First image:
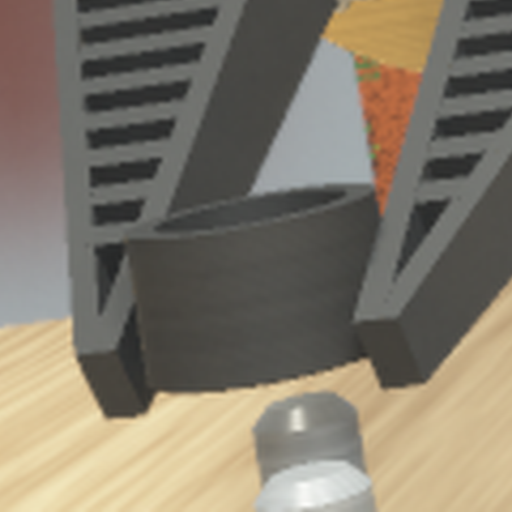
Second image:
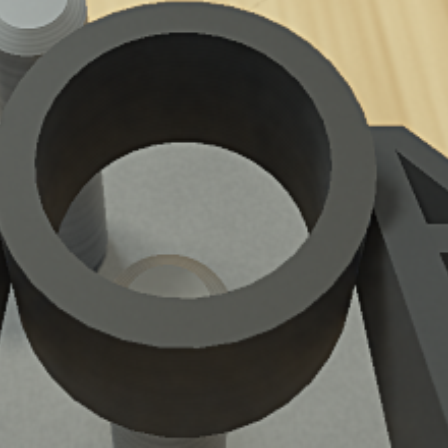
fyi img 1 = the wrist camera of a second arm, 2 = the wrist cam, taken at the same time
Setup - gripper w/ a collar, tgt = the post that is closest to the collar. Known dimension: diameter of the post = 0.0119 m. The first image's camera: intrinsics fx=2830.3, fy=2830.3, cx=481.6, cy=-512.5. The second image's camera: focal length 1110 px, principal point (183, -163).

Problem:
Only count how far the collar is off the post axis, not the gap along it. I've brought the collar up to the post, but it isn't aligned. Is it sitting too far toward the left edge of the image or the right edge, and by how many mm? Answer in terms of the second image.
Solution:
The right edge, 1 mm
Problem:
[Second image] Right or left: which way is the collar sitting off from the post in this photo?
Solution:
right
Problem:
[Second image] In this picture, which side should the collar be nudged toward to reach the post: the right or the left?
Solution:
It should be nudged toward the left.
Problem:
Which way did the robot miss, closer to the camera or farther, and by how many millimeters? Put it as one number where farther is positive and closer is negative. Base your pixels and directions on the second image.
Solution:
+2 mm
